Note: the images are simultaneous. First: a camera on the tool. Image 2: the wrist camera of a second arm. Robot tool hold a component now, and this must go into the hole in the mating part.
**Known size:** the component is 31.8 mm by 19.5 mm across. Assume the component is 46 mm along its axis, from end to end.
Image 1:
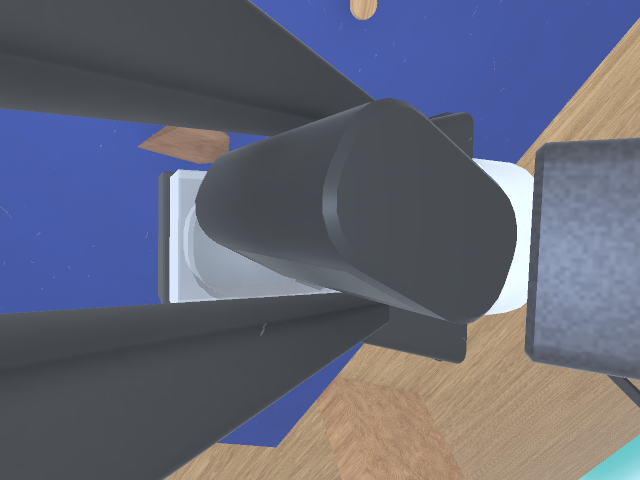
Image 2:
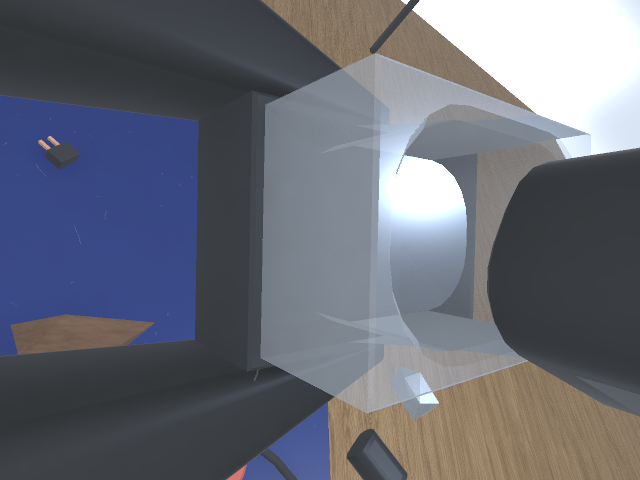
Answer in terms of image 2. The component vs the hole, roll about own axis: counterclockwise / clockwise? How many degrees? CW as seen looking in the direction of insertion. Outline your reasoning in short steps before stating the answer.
Across its leading end, its midline runs from [558, 369] to [602, 219]
Matched to the hole, that would run from [579, 373] to [583, 210]
So it's rolled about 26° clockwise
Answer: Clockwise, 26°
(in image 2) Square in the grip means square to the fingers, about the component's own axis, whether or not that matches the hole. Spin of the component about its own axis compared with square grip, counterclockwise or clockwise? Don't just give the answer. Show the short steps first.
Across its leading end, its midline runs from [558, 369] to [602, 219]
Square in the fingers, that would run from [579, 373] to [583, 210]
So it's rolled about 26° clockwise
Answer: Clockwise
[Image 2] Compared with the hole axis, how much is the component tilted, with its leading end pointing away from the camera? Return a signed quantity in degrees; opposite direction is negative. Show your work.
If it were straight, the component would be seen about 69° from end-on
It's seen about 61° from end-on
Its tail end leans 69 - 61 = 8° towards the camera, so its leading end points away from the camera
Answer: 8
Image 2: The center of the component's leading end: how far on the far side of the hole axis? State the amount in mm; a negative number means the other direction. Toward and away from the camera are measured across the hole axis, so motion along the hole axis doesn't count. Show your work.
Image 2: leading end at [581, 291], hole at [510, 237]
Image 1: leading end at [270, 217], hole at [277, 243]
Let g be the gap along the axis, d the offset away from image 2's camera, and s the offset downward in image 2
s ≈ 5.4 mm
In image 2 it looks 7.1 mm out along the axis: 0.88 g + 0.48 d - 0.03 s = 7.1
In image 1 it looks -2.3 mm out along the axis: 0.33 g - 0.94 d - 0.09 s = -2.3
Solving: g = 6.0 mm, d = 4.1 mm
Answer: 4.1
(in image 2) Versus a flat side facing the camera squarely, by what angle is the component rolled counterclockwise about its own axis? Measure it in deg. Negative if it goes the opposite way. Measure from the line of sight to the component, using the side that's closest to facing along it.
-19
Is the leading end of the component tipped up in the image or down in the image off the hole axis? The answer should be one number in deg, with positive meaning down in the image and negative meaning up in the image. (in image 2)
0
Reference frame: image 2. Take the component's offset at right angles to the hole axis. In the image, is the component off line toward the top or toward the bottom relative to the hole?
Toward the bottom
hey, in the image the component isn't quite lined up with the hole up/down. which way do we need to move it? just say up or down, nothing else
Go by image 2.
up
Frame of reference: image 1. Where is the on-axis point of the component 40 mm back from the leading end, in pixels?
[407, 220]
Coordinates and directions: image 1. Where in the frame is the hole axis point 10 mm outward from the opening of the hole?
[293, 245]
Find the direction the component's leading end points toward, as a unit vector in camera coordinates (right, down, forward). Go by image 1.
[-0.54, -0.05, 0.84]
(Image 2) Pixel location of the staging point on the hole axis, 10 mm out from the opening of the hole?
[612, 239]
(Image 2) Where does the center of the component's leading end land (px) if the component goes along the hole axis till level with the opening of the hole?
[525, 285]
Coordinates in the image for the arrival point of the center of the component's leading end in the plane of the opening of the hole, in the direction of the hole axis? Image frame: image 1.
[261, 217]
